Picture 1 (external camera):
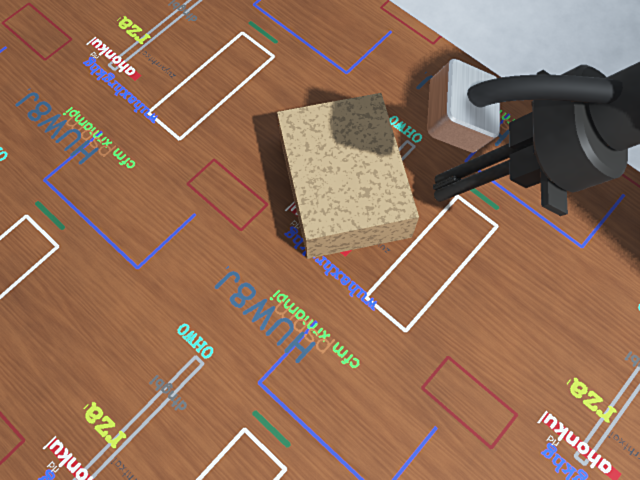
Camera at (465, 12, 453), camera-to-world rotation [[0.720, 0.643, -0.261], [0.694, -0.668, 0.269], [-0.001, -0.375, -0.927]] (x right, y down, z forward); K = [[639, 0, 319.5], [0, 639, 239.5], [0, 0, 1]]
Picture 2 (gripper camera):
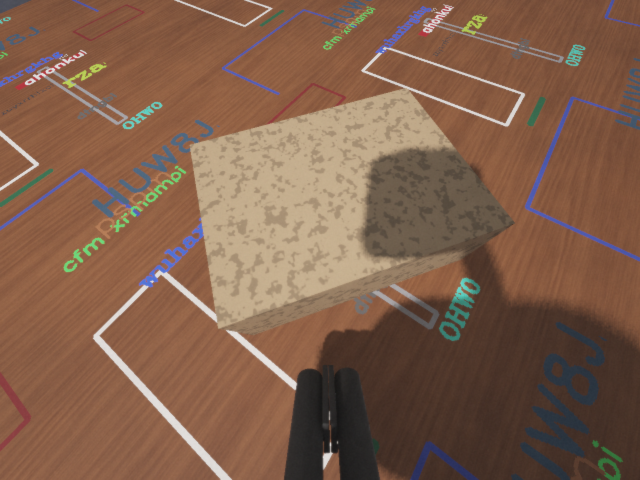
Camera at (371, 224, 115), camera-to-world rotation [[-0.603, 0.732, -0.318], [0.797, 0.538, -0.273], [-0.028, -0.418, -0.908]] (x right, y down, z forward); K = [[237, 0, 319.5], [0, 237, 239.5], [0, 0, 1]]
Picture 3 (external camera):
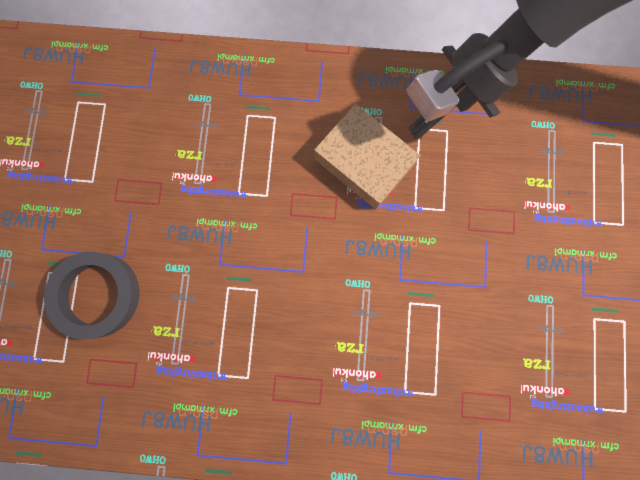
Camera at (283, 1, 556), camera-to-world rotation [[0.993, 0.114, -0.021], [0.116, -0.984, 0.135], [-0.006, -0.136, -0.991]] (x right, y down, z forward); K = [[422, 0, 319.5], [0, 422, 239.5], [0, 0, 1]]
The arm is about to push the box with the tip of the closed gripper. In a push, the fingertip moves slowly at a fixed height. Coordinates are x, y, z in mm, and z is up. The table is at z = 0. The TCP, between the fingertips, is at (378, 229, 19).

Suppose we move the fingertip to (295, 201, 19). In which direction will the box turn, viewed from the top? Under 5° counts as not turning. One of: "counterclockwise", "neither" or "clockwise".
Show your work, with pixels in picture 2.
The push goes from (328, 376) to (381, 184).
In picture 2, it goes mostly up.
The center of mass is at (333, 205).
The push's line passes right of the center of mass.
Pushing up, right of the center of mass, turns it counterclockwise.
Answer: counterclockwise

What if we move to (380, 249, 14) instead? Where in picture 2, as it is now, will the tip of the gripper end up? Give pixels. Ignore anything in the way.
(370, 420)
